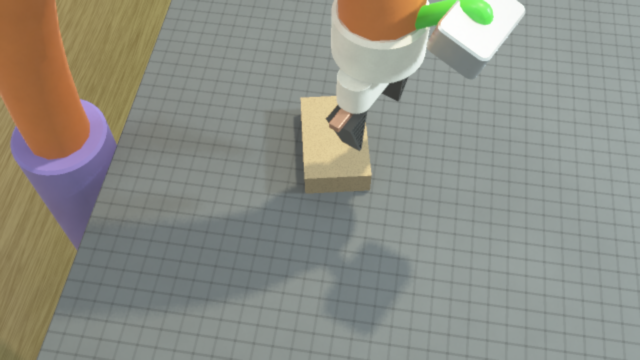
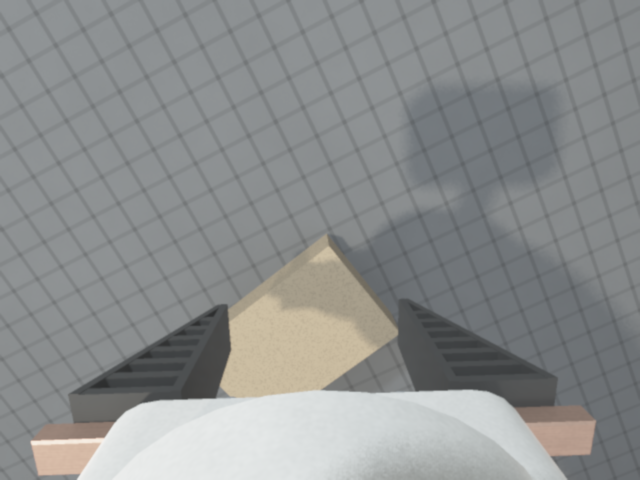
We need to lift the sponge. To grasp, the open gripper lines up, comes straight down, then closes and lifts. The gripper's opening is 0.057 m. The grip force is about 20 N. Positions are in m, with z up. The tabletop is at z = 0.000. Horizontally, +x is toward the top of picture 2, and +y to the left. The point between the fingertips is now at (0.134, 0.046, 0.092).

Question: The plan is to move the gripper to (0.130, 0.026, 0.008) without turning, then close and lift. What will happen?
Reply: A finger hits the sponge on the way in.
